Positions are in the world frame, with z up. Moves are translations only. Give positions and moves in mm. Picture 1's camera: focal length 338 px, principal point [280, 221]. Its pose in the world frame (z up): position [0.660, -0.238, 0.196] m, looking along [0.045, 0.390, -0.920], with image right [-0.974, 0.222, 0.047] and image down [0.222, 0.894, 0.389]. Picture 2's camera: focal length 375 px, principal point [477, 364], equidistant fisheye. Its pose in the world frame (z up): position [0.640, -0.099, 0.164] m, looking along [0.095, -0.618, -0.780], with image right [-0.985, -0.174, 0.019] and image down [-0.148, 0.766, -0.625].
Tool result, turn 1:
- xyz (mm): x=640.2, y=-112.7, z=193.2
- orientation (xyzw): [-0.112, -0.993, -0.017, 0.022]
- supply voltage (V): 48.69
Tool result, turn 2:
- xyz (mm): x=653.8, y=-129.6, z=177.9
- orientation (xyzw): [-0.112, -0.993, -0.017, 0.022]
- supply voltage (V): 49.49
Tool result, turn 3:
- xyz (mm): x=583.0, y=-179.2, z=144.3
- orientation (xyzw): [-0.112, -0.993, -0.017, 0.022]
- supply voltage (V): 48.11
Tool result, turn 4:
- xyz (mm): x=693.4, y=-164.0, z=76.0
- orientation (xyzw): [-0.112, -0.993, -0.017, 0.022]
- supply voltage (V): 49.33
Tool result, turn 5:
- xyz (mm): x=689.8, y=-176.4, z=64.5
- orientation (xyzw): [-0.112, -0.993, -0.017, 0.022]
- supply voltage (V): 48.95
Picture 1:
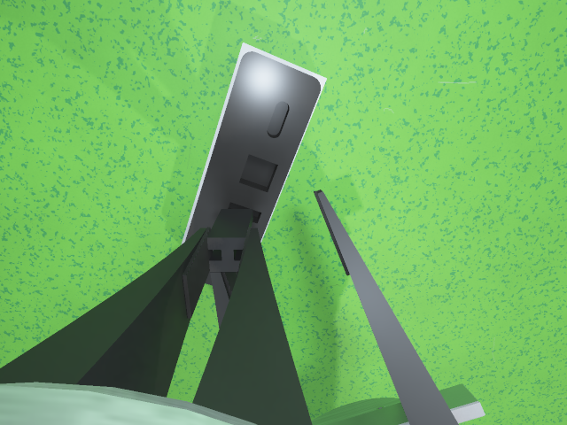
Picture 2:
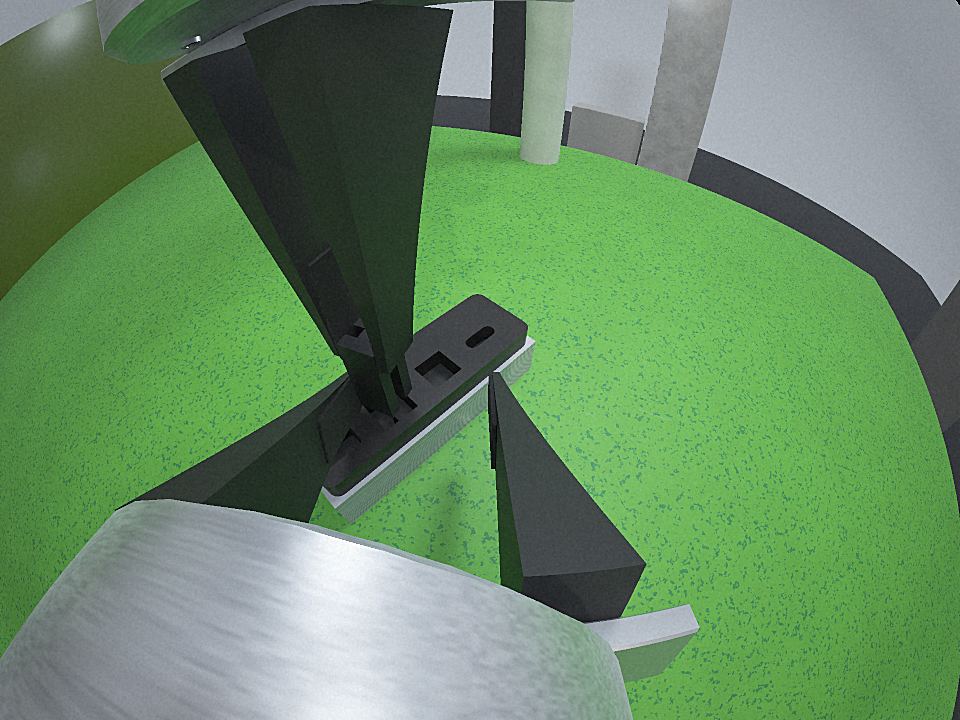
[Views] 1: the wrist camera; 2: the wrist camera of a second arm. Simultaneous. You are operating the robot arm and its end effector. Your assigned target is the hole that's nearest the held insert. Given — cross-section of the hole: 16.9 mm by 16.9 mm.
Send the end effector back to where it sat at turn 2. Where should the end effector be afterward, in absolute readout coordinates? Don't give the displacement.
x=653.8, y=-129.6, z=177.9
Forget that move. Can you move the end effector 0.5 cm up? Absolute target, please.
x=689.8, y=-176.4, z=69.5
